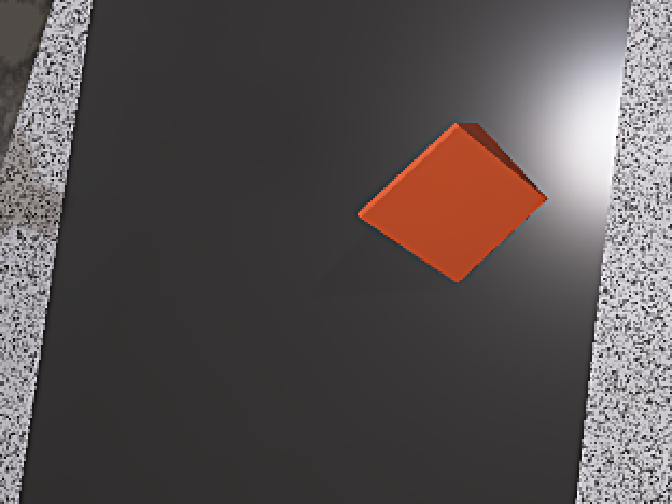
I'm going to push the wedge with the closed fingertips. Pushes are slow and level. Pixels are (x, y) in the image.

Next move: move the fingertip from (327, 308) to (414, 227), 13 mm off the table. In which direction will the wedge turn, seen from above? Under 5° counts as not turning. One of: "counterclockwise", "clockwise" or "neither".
neither
